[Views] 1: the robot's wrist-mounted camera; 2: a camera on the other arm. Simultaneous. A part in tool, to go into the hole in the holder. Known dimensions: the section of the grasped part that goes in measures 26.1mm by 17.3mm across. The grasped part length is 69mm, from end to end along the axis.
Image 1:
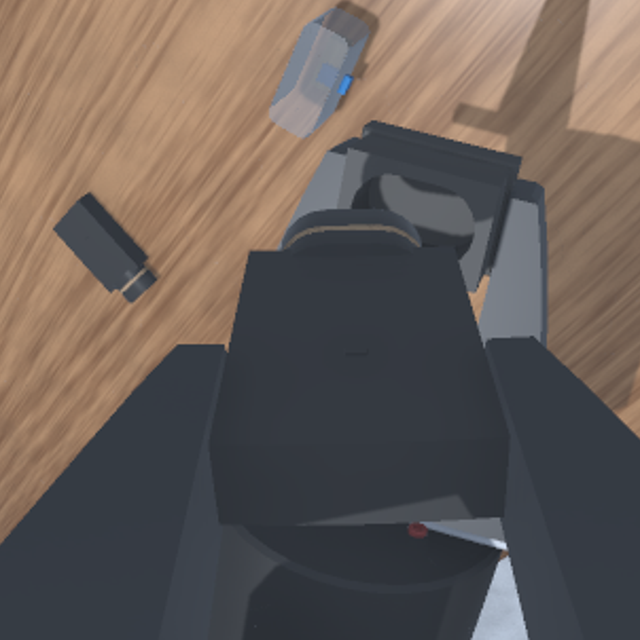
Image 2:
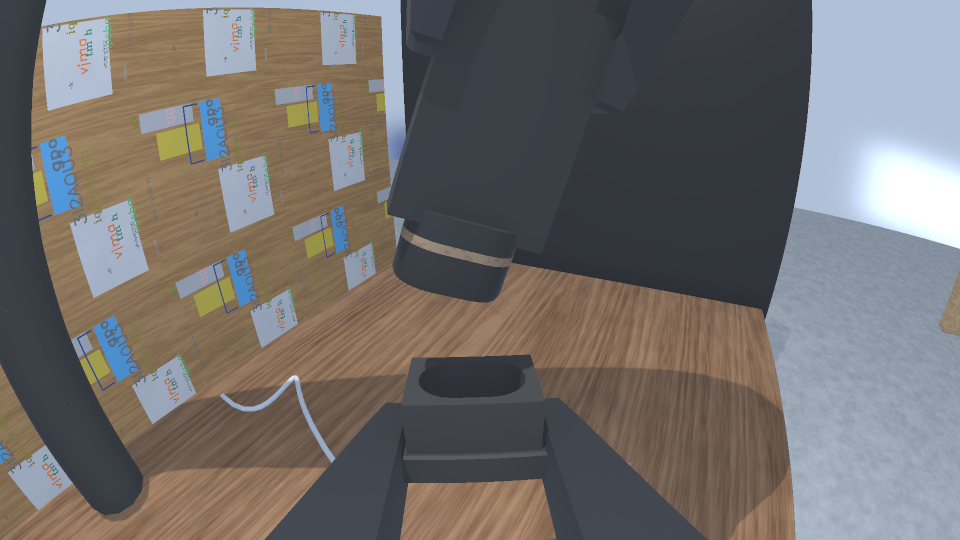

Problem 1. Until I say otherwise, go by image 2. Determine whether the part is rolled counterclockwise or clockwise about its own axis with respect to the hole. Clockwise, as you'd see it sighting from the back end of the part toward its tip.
counterclockwise
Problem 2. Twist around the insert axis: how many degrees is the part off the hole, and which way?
11°, counterclockwise
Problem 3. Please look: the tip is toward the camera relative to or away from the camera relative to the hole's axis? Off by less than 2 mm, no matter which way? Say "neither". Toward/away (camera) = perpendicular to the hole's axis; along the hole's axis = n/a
neither
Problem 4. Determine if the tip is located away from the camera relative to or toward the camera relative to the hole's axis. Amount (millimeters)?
0.6 mm away
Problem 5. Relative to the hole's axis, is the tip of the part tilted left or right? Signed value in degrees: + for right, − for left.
-18
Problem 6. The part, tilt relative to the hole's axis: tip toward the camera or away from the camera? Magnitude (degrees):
3° away
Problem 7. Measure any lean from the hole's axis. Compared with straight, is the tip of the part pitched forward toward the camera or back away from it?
The tip is pitched back away from the camera.
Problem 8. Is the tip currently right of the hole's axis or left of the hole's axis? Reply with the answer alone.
left
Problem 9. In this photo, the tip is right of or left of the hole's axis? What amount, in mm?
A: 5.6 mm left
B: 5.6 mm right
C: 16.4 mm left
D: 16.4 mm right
A
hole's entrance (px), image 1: (411, 221)
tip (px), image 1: (351, 249)
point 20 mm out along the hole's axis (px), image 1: (387, 251)
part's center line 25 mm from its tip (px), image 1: (353, 313)
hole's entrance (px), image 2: (472, 378)
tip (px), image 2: (445, 282)
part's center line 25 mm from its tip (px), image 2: (478, 179)
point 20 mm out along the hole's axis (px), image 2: (470, 304)
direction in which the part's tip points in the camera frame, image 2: [-0.31, 0.91, 0.27]
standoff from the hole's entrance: 25.3 mm
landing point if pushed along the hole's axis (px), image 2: (449, 377)
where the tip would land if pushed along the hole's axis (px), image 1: (386, 212)
